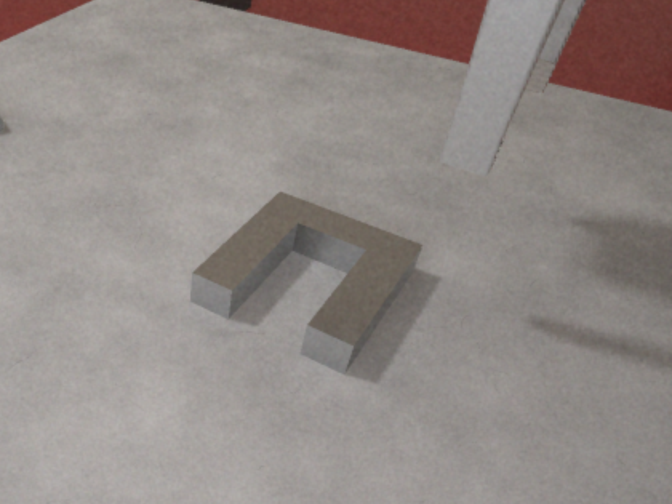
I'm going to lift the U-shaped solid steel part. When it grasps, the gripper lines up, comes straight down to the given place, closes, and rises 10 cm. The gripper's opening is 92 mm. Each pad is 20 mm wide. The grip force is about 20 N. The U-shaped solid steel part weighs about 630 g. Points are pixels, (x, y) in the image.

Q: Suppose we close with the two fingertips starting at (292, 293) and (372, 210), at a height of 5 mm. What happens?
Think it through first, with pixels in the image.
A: Way in: clear.
The fingers overlap it by 12 mm from their tips.
Width at the pads: 22 mm
Once gripped, the pads press on it head-on.
Weight: about 630 g
Center of mass: (313, 266), 28 mm horizontally from the middle of where it's gripped
The pads can hold that.
Answer: It's held firmly, and lifts cleanly.
